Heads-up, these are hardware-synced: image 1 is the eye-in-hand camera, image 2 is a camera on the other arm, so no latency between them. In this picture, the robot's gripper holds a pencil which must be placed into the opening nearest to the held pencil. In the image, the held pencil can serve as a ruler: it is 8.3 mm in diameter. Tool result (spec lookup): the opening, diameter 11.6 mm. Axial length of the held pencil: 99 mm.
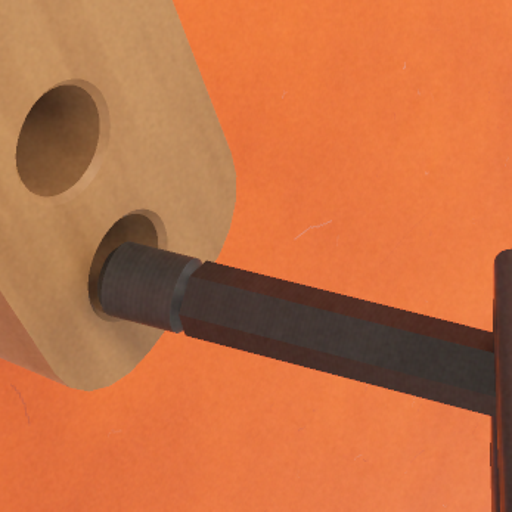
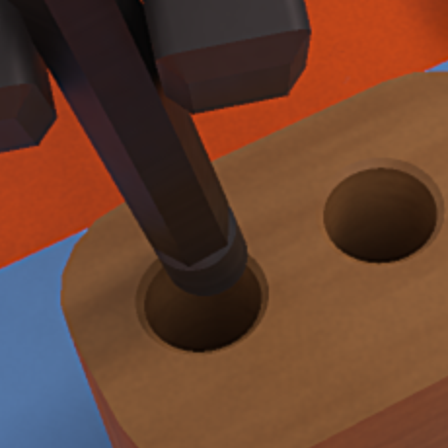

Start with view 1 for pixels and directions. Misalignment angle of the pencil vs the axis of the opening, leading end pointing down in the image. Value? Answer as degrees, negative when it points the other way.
6
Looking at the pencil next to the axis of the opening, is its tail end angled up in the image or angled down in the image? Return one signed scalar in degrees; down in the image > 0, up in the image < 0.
-6
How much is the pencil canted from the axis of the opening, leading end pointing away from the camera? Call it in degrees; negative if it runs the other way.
-12
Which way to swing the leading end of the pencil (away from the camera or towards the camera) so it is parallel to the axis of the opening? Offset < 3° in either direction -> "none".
away
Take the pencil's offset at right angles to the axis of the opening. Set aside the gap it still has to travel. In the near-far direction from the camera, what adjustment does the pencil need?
Move it farther from the camera.
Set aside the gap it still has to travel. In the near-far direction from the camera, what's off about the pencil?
It's too near the camera.
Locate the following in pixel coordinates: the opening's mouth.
(129, 265)
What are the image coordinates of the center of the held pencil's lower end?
(111, 276)
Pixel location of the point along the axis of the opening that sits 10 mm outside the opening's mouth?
(201, 292)
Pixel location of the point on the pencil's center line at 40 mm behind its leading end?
(466, 367)
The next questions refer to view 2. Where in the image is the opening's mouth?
(202, 297)
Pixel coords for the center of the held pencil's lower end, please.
(207, 259)
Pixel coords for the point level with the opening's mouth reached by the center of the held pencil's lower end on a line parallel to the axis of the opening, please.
(208, 264)
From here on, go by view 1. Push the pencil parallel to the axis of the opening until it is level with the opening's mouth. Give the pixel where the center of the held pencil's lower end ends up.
(105, 273)
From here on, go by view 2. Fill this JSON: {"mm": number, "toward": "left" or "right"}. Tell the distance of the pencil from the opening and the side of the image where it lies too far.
{"mm": 1.4, "toward": "right"}
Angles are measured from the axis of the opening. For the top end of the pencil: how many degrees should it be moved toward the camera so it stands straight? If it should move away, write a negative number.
-12°
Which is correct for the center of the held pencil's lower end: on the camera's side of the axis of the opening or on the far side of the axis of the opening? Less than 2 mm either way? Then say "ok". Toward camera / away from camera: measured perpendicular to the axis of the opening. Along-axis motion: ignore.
far side
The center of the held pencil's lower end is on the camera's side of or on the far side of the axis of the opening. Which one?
far side
